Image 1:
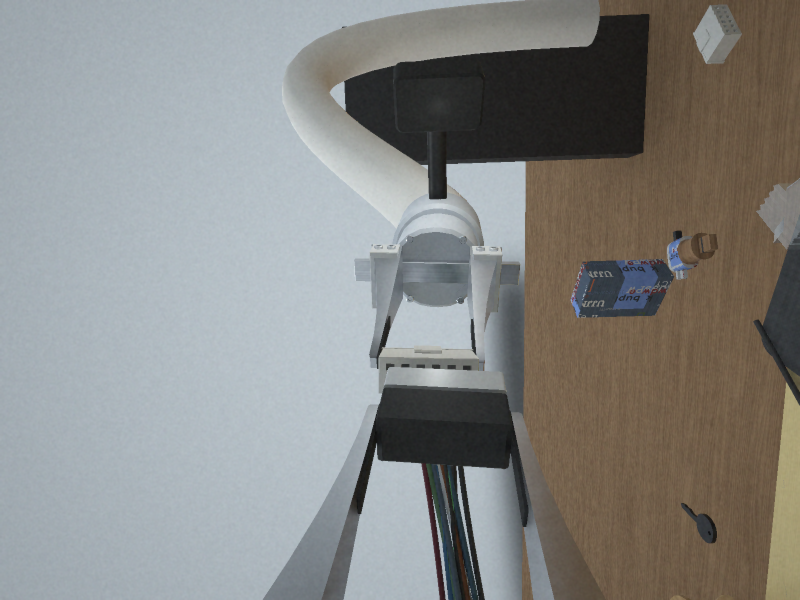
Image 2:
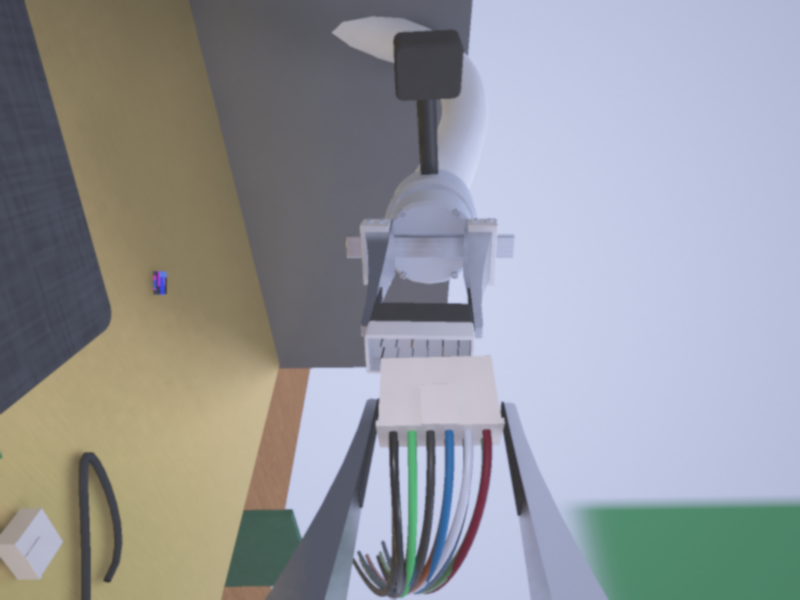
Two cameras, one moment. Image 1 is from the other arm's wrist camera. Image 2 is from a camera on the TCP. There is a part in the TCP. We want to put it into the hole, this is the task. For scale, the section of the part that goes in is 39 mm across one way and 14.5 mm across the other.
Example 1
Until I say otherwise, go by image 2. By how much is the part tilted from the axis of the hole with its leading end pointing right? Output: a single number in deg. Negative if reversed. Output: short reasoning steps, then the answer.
Leading end at (435, 368)
20 mm back along its center line: (438, 417)
If it were straight, that would be at (434, 401)
The difference has a component of 5.1 px right
At about 3.02 px/mm, that's 5.1 / 3.02 = 1.7 mm
Its back end leans asin(1.7 / 20) = 5° that way, so its leading end points left
=> -5
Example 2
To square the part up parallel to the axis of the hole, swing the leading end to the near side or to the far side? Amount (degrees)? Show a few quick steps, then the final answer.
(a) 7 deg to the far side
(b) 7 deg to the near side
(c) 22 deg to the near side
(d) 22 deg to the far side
Leading end at (435, 368)
20 mm back along its center line: (438, 417)
If it were straight, that would be at (434, 401)
The difference has a component of 18.3 px to the far side
At about 2.44 px/mm, that's 18.3 / 2.44 = 7.5 mm
Its back end leans asin(7.5 / 20) = 22° that way, so its leading end points to the near side
=> d
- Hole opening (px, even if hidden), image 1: (444, 388)
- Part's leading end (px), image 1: (428, 376)
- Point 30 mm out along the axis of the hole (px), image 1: (445, 348)
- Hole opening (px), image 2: (419, 356)
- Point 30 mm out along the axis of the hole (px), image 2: (414, 404)
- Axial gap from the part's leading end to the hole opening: 7.9 mm
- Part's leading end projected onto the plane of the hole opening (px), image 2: (435, 356)
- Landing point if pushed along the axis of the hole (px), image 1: (427, 388)
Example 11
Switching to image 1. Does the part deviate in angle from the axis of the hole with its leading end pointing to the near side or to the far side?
Near side
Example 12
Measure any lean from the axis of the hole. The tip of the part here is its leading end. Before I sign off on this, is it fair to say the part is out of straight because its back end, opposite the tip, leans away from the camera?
Yes
